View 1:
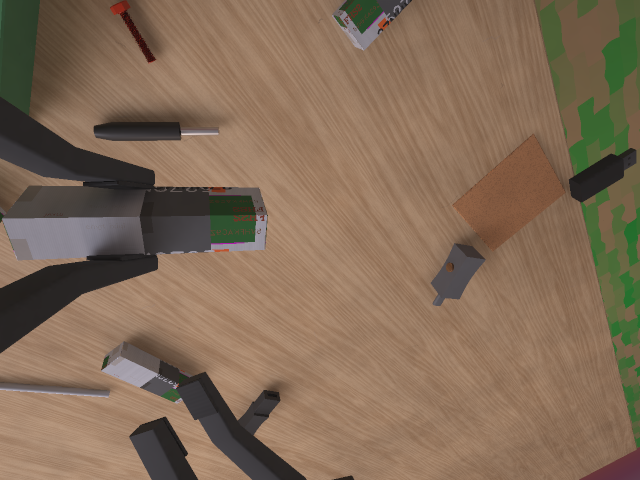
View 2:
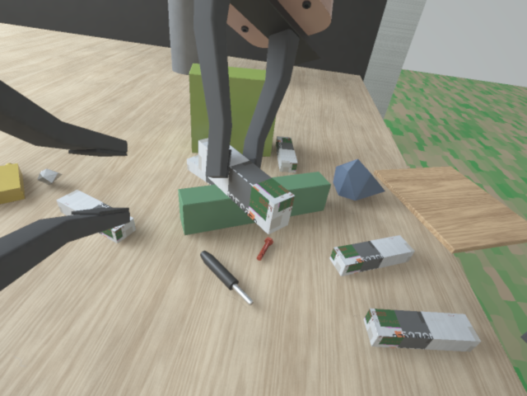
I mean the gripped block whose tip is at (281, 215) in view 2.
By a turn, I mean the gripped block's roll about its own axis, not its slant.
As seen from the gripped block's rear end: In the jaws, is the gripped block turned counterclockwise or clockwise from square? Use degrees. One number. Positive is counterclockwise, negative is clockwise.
-31
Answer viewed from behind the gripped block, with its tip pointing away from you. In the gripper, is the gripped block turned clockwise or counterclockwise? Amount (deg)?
31° clockwise
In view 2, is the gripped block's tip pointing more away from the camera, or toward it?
toward
